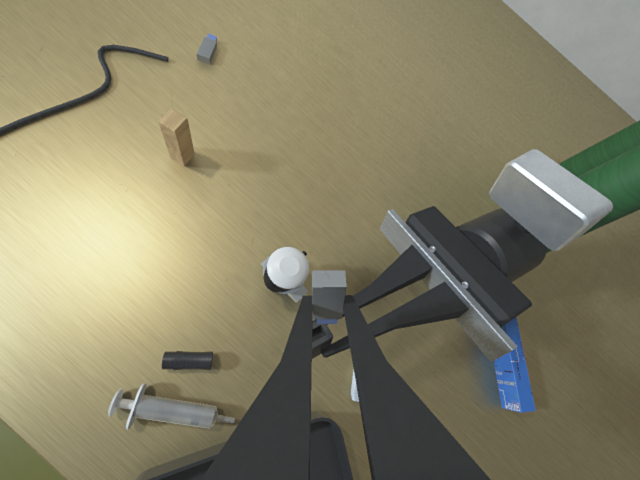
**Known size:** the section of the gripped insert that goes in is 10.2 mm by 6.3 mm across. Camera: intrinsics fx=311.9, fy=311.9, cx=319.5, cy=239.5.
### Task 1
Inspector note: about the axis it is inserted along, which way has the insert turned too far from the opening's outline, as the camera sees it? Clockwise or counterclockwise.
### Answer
clockwise
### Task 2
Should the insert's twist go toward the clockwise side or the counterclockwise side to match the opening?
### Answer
counterclockwise
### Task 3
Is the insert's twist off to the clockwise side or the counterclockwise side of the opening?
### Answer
clockwise
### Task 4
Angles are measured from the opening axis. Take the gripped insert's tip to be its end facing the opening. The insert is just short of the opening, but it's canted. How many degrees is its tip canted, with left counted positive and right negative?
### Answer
-5°
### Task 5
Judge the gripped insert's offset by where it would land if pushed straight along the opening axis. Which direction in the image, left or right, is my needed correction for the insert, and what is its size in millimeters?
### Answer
Left, 4.1 mm
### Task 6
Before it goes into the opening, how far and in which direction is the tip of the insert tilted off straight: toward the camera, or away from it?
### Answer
4° toward the camera
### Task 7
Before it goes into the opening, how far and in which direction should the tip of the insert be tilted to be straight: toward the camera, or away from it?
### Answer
4° away from the camera
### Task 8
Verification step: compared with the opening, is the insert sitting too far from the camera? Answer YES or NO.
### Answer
YES
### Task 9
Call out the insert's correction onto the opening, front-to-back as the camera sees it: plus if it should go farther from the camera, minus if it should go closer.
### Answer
-1.3 mm
